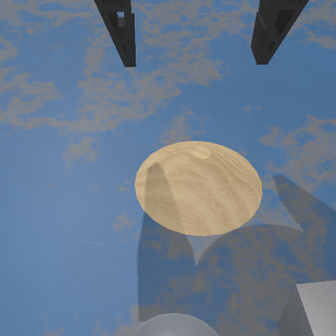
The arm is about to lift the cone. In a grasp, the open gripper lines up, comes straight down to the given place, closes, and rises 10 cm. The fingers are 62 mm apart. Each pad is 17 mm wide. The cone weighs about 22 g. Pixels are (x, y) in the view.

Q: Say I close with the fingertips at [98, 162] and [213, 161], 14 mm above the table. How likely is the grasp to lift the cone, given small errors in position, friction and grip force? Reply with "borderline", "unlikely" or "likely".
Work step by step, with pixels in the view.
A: Way in: a finger hits the cone at [216, 156].
Answer: unlikely
